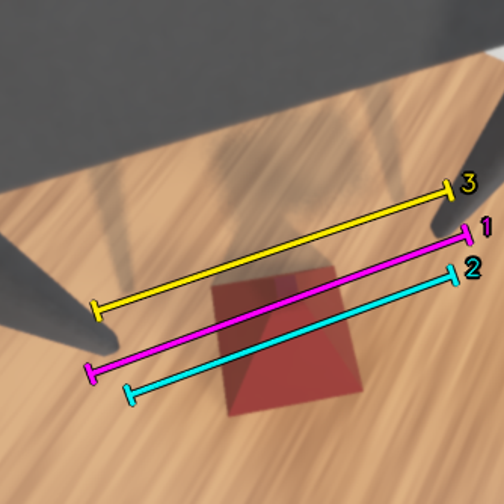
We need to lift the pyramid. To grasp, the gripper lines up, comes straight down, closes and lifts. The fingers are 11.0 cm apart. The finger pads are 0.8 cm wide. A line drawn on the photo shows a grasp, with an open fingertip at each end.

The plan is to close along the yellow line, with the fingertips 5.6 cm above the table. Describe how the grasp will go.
The fingers miss it, and close on air.
